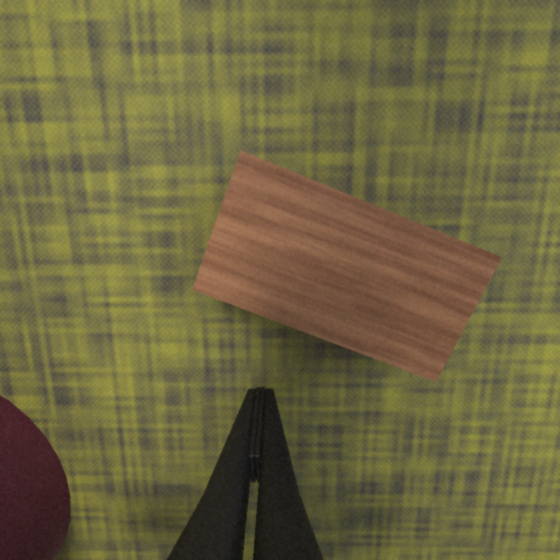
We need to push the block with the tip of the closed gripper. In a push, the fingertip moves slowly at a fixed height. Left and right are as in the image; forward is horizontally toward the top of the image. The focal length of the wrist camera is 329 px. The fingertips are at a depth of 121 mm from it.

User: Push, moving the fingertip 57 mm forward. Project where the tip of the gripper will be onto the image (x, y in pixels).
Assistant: [260, 241]

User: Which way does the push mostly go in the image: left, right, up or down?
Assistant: up

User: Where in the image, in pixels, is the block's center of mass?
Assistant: [335, 265]

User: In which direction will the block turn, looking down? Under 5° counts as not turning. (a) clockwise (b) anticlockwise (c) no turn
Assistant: a
